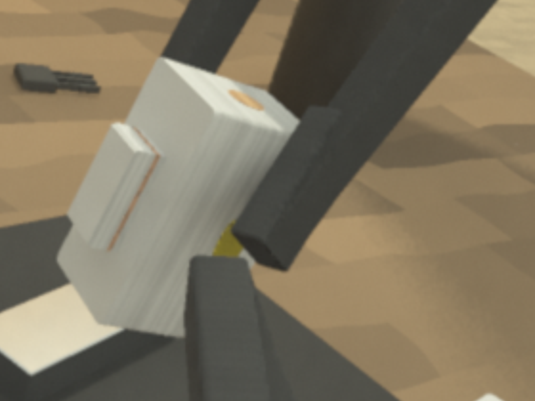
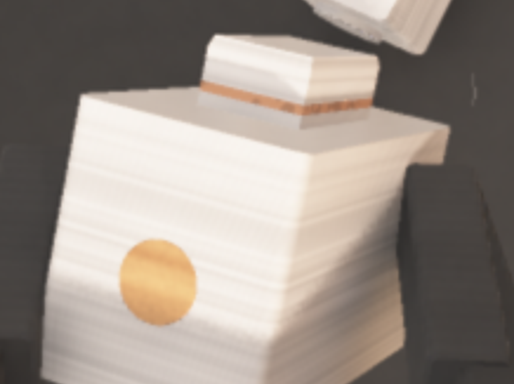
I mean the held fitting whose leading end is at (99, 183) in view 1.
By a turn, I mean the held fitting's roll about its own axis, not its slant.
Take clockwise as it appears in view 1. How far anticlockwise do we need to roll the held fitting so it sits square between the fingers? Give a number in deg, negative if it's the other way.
23.2

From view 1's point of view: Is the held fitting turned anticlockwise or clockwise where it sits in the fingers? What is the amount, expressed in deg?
23.2 deg clockwise
